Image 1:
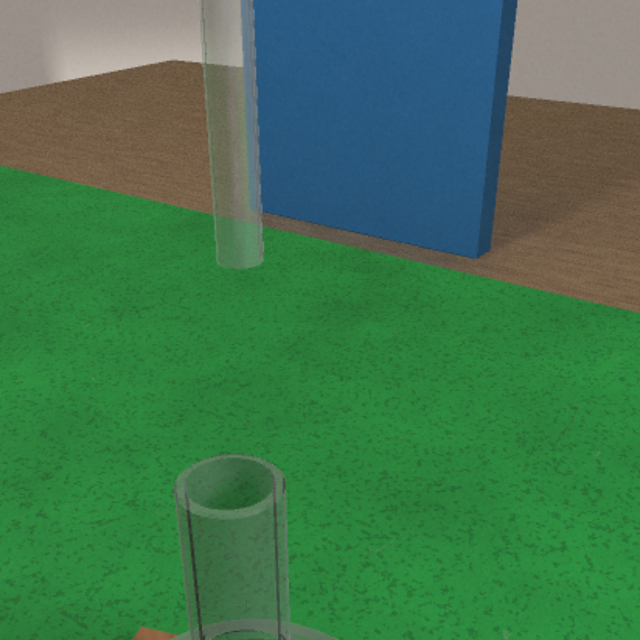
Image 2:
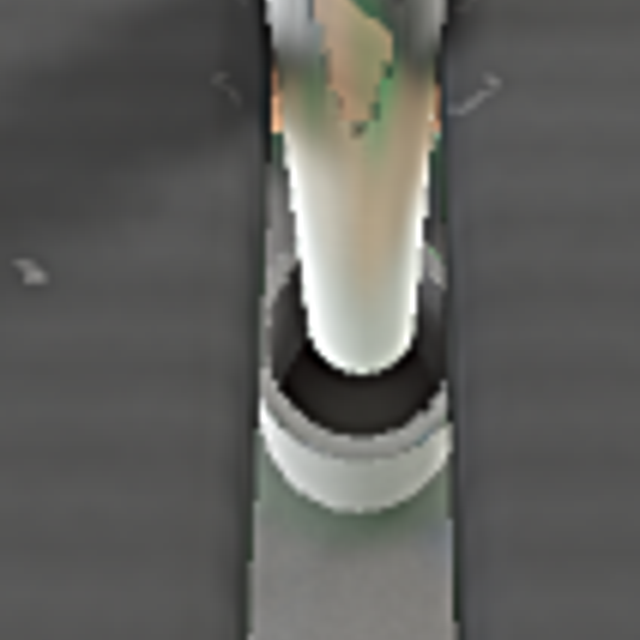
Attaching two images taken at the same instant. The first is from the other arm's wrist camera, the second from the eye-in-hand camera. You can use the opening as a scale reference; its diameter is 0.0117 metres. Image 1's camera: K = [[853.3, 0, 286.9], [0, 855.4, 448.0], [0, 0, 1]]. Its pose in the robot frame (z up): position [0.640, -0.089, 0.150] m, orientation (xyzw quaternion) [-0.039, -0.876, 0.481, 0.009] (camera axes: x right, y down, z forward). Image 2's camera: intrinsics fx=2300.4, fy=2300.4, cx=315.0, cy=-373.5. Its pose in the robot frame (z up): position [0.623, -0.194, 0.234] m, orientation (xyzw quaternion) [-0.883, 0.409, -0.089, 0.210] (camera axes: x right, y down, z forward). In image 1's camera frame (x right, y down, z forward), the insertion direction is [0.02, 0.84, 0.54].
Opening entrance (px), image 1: (229,482)
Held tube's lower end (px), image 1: (240,260)
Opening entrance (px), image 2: (360,337)
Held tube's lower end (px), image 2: (361,318)
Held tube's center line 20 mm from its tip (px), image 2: (359,231)
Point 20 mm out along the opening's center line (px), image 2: (361,275)
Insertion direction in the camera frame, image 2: [0.01, 0.44, 0.90]
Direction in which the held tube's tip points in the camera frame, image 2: [0.02, 0.45, 0.89]
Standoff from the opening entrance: 28.7 mm
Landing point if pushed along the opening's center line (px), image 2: (359,400)
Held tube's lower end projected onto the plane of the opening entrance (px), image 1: (251,471)

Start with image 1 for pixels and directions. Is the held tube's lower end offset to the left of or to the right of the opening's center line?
Right

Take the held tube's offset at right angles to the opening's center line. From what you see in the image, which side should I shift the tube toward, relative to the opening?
The left

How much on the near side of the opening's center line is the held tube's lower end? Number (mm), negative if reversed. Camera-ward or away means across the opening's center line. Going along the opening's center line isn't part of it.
-2.3

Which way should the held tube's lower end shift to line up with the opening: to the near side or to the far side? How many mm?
2.3 mm to the near side

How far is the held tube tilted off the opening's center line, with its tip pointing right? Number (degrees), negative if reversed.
0

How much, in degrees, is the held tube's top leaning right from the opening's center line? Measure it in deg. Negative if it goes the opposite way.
0

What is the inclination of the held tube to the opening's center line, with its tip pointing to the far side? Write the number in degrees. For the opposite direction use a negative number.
1
